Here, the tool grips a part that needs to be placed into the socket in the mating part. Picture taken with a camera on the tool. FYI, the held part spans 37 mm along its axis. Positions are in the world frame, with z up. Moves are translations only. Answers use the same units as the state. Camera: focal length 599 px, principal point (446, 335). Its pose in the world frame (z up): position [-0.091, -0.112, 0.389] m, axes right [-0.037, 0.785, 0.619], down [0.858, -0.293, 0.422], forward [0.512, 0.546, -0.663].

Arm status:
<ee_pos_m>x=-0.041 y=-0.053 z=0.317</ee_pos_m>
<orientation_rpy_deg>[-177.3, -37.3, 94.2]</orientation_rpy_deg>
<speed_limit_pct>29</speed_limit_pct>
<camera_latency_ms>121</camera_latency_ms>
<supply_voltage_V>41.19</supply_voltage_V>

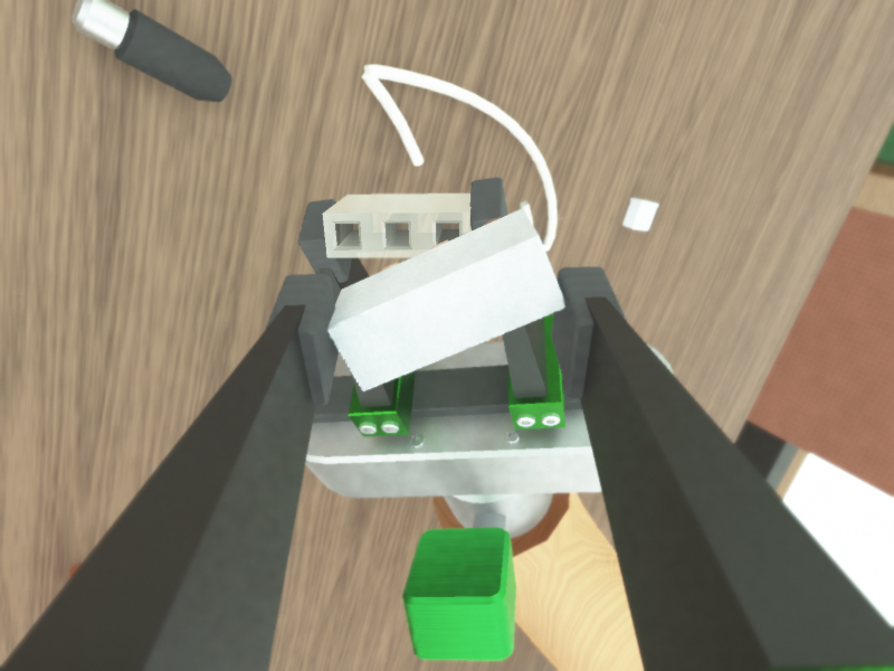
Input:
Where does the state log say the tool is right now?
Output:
x=-0.041 y=-0.053 z=0.317
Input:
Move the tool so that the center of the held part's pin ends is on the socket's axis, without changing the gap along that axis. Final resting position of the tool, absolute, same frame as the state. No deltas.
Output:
x=-0.041 y=-0.062 z=0.309
